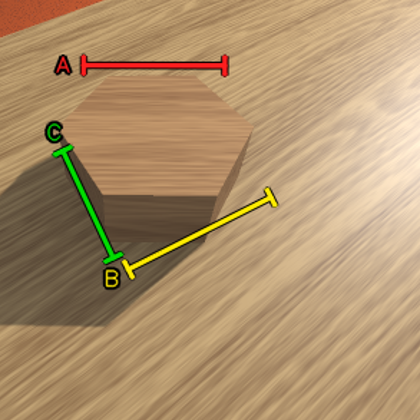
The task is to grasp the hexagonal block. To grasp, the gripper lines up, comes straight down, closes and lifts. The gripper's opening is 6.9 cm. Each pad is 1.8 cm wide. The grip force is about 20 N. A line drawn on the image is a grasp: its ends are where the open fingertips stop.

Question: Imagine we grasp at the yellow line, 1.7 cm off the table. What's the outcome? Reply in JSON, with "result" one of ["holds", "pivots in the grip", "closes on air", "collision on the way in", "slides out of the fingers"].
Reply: {"result": "slides out of the fingers"}
